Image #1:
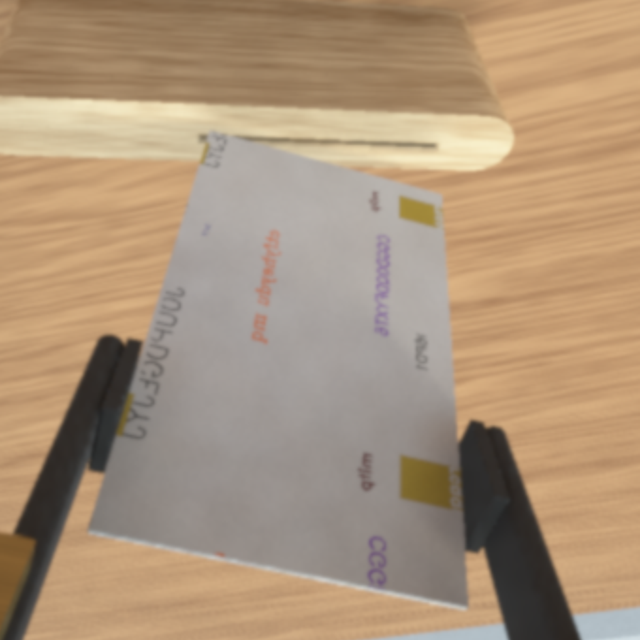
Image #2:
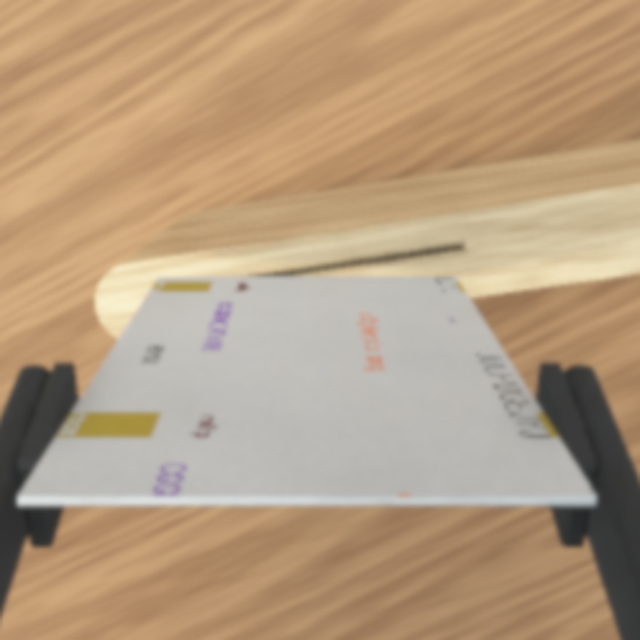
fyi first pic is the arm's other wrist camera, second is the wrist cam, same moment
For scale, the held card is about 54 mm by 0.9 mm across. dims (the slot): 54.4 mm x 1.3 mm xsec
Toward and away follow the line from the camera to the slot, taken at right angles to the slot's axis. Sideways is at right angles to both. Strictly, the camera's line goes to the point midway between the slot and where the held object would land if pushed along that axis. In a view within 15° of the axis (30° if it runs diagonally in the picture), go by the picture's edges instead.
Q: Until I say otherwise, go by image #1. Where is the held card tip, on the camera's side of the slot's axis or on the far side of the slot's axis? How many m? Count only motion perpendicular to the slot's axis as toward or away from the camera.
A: 0.001 m to the far side
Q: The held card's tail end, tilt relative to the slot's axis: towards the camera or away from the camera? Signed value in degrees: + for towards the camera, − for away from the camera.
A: 1
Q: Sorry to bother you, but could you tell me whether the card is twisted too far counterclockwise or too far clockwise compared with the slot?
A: Clockwise
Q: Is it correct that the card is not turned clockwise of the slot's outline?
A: No
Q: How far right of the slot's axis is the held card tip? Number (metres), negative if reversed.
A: 0.001
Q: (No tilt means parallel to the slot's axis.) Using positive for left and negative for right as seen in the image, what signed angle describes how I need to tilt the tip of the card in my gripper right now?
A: 8°
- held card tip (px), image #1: [327, 163]
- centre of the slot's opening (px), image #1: [320, 143]
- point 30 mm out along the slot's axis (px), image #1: [330, 238]
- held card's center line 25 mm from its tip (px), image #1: [318, 245]
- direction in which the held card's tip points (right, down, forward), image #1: [0.10, -0.69, 0.72]
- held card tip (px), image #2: [307, 278]
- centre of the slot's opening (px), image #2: [318, 269]
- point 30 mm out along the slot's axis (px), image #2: [294, 318]
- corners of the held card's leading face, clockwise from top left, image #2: [166, 275], [448, 275], [448, 280], [166, 280]
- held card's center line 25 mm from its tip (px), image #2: [307, 317]
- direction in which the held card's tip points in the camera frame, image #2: [0.00, -0.09, 1.00]
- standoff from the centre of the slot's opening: 0.007 m
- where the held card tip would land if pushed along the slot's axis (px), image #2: [312, 268]
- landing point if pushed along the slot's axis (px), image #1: [325, 144]
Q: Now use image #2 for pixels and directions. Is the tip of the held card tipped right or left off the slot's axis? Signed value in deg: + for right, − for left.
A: -6
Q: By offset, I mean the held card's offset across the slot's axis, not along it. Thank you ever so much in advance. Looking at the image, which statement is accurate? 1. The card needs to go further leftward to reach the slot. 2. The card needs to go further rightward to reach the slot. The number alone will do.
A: 2
